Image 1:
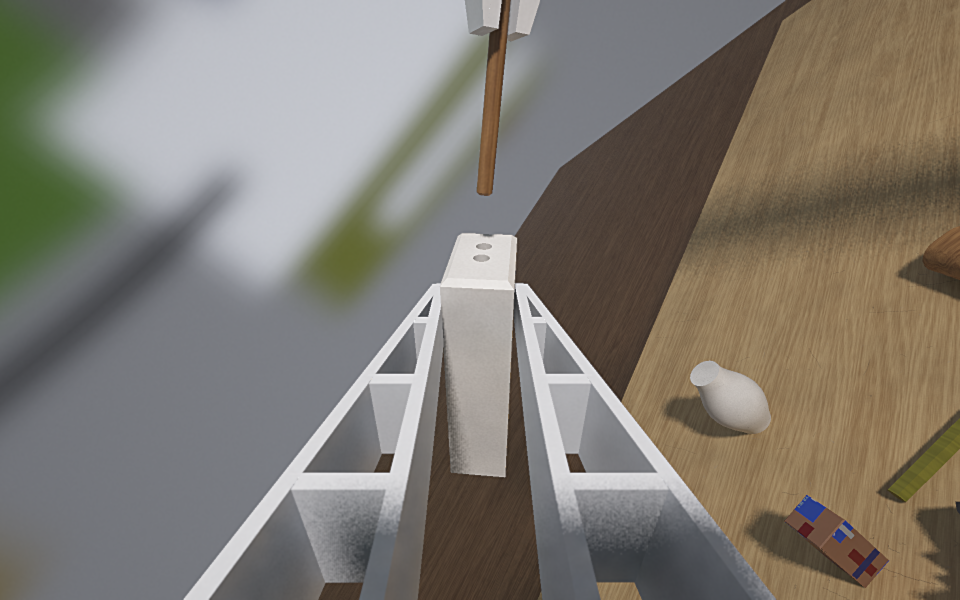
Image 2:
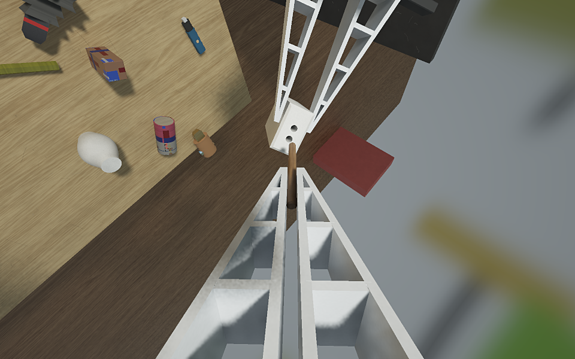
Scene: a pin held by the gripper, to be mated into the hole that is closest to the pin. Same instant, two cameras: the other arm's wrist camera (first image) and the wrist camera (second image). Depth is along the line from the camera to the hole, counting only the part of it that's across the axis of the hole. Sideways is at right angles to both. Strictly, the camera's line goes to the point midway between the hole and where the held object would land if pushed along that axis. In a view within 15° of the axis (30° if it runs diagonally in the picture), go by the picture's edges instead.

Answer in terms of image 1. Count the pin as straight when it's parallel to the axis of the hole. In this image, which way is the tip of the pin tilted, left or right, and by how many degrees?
Left, 5 degrees

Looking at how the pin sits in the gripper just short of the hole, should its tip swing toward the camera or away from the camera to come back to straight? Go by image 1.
Its tip should swing 10° away from the camera.
